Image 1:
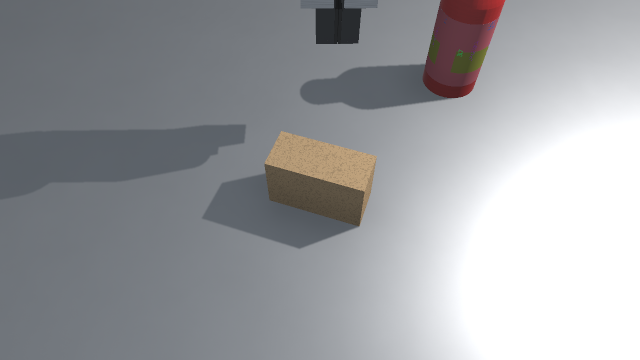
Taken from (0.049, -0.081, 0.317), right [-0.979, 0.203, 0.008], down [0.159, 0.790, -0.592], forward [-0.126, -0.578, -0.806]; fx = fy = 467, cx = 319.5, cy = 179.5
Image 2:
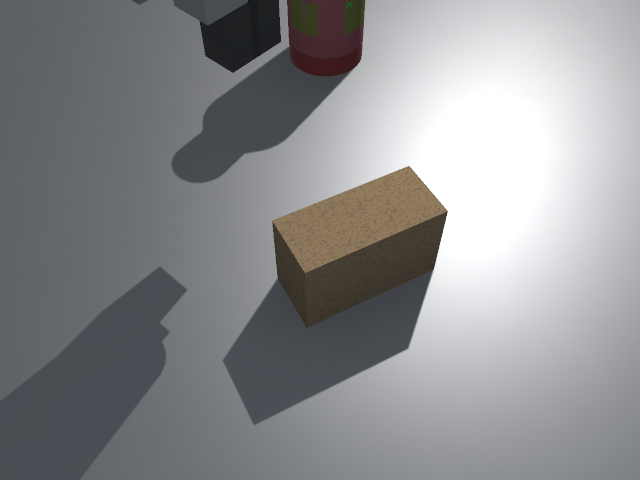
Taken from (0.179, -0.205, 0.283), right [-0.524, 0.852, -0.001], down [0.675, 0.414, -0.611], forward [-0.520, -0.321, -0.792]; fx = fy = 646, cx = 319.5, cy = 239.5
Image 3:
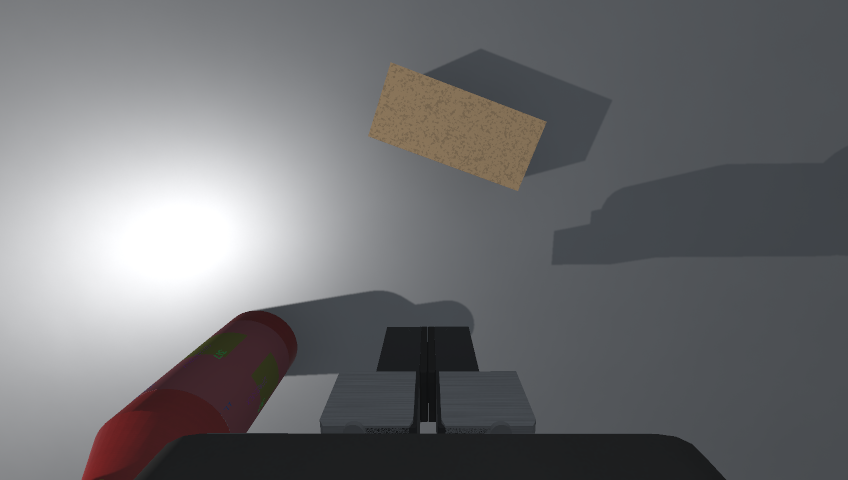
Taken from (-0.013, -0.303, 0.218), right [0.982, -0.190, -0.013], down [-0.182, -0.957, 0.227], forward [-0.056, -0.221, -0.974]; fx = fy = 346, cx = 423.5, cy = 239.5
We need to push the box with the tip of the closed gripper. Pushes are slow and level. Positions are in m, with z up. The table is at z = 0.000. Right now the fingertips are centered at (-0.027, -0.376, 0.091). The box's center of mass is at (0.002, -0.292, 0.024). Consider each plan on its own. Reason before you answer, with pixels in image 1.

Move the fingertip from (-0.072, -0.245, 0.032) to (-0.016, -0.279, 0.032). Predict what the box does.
Center of mass: (320, 179)
Path: (433, 206) to (348, 182)
Looking along the push, its line passes 0.001 m left of the center of mass.
That leaves almost no lever to turn it.
Answer: It slides along with almost no turn.

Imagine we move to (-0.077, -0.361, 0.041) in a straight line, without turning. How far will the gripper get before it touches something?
Path of the gripper's tip: (336, 36) to (395, 89)
Height above the table: 0.091 m to 0.041 m
Nothing is in the way.
Answer: All the way
